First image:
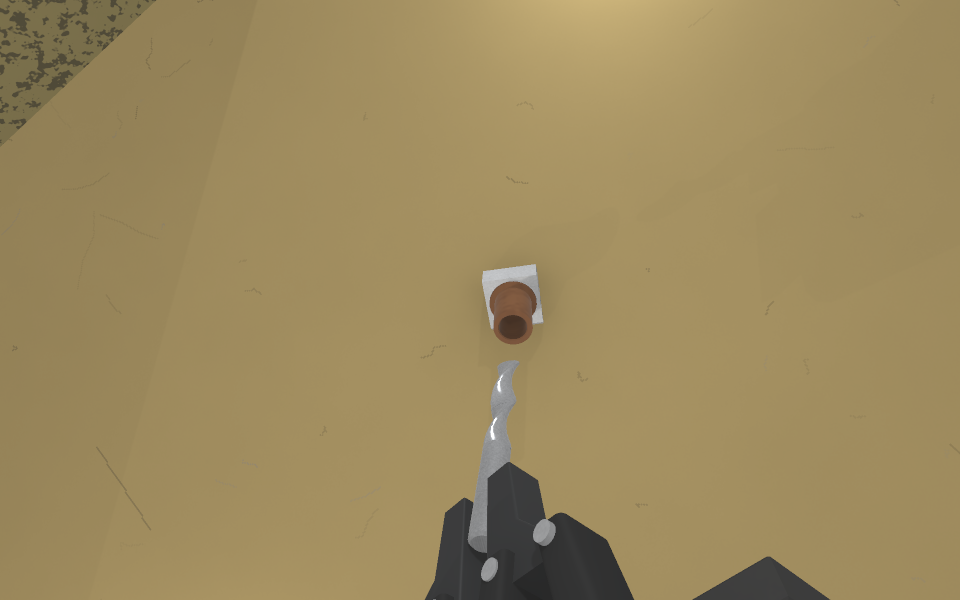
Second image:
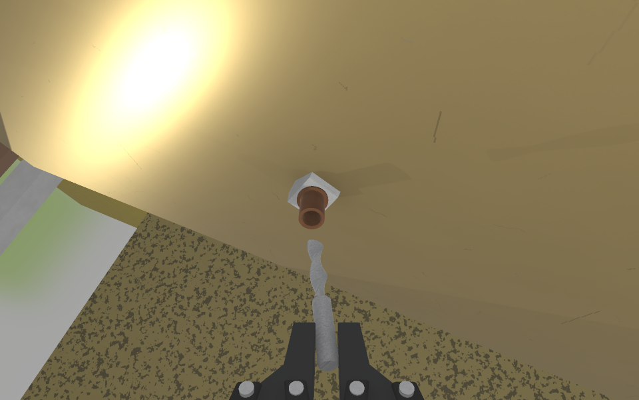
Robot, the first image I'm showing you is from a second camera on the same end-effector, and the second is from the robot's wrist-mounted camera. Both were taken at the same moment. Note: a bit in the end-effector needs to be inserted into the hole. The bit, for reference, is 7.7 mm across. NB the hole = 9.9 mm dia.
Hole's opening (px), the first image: [513, 327]
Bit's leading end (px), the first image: [508, 365]
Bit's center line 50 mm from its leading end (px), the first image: [491, 487]
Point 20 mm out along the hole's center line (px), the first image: [513, 359]
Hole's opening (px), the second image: [311, 218]
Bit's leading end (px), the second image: [314, 243]
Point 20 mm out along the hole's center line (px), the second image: [310, 242]
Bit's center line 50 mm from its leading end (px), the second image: [324, 327]
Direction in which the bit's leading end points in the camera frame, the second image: [-0.10, -0.55, 0.83]
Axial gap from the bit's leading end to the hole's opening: 20.4 mm
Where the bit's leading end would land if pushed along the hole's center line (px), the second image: [315, 218]
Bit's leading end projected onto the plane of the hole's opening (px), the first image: [508, 332]

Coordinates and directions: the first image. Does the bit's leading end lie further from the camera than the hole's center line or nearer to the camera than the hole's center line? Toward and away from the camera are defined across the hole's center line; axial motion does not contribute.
Further

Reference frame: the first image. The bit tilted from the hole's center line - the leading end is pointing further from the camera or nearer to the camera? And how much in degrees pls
Nearer, 3°

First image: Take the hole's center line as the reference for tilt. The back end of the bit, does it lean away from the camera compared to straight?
Yes

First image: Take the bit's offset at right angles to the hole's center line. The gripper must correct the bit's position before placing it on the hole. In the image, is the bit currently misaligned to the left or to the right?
To the left

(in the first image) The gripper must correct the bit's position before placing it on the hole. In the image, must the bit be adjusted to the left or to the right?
To the right

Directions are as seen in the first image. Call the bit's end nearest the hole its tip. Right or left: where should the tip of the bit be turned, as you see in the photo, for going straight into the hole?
left

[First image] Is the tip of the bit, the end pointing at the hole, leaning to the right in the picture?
Yes

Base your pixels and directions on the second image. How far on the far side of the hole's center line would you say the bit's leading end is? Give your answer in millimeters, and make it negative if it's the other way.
-0.2
